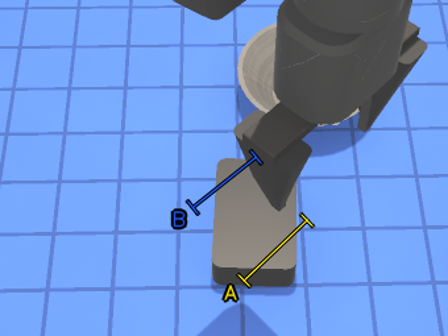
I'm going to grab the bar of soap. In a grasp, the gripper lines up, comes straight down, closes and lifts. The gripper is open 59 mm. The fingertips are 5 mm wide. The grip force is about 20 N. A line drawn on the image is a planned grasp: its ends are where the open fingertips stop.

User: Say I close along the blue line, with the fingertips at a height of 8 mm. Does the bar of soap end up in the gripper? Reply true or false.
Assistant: false
